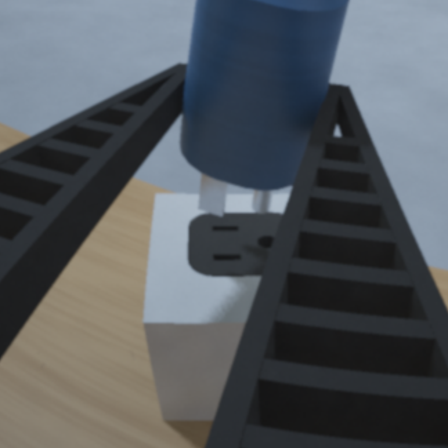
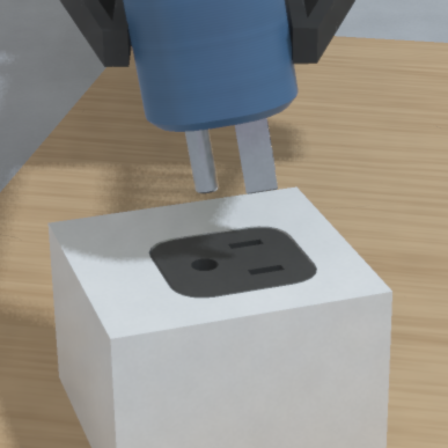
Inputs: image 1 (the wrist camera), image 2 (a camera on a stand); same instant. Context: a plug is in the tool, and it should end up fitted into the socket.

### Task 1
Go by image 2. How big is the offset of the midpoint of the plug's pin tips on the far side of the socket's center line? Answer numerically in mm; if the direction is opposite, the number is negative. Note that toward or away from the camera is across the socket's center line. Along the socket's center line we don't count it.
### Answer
3.2
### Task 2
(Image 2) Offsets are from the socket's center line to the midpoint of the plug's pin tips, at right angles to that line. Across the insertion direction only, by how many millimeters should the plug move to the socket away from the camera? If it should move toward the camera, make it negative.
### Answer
-3.2 mm
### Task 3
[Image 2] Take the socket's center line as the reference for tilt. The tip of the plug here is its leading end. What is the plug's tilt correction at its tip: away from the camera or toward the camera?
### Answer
The tip needs 7° away from the camera.
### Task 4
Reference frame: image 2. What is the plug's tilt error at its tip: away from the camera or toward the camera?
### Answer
The tip is off by 7° toward the camera.
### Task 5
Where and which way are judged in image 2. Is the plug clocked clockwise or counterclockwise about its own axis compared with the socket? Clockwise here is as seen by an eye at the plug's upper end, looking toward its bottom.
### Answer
Clockwise
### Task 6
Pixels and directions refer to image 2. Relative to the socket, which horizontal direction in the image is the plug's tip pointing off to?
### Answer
Right
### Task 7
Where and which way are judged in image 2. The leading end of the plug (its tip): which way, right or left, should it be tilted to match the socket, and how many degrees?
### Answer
Left, 9°
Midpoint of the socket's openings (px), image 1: x=245, y=242
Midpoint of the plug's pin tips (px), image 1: x=237, y=201
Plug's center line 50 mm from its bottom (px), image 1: x=268, y=25
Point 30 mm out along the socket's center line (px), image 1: x=245, y=145
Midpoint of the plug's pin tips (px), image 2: x=236, y=186
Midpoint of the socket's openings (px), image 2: x=232, y=260
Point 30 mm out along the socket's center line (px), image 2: x=230, y=122
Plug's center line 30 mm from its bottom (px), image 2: x=211, y=40
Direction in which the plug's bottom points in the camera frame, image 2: [0.16, 0.92, 0.35]
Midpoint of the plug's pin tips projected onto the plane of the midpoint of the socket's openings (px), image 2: x=237, y=253
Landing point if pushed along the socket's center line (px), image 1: x=238, y=248
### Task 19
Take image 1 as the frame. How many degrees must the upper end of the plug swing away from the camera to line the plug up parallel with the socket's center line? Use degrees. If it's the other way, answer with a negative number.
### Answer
9
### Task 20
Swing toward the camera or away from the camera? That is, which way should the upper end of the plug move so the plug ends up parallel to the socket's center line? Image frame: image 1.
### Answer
Away
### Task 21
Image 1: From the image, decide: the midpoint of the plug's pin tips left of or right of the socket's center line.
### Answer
Left
